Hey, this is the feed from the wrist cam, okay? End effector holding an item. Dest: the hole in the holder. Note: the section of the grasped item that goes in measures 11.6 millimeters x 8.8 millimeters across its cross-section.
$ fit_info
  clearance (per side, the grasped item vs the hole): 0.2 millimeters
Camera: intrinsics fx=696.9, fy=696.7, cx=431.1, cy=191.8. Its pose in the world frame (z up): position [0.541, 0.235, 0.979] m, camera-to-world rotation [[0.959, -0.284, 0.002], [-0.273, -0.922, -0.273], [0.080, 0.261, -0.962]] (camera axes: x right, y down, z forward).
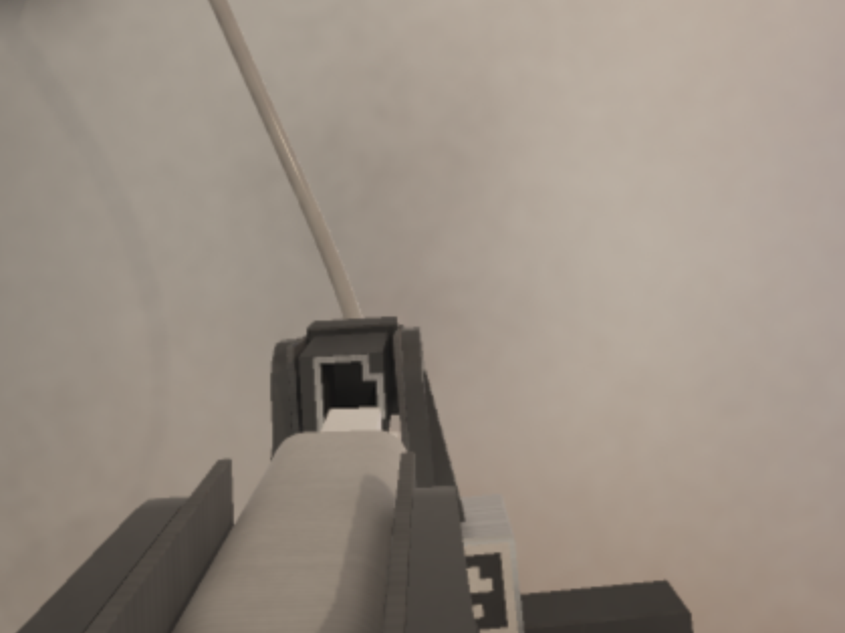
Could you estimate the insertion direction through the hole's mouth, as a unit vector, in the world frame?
[0.00, -0.27, -0.96]
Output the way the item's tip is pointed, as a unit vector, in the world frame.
[0.00, -0.27, -0.96]
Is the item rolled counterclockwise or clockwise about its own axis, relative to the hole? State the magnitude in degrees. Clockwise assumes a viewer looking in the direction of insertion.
Clockwise, 1 deg
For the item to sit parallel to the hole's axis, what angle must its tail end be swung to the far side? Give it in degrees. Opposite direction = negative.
0
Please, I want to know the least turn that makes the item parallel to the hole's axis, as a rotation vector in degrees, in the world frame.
[0, 0, 0]
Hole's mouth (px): (343,398)
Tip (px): (357,452)
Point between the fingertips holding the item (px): (320,567)
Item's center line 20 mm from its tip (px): (337,525)
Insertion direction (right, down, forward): [0.00, -0.01, 1.00]
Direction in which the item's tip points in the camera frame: [0.00, -0.01, 1.00]
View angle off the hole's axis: 18 deg
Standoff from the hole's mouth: 23 mm
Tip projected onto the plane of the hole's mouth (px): (371,398)
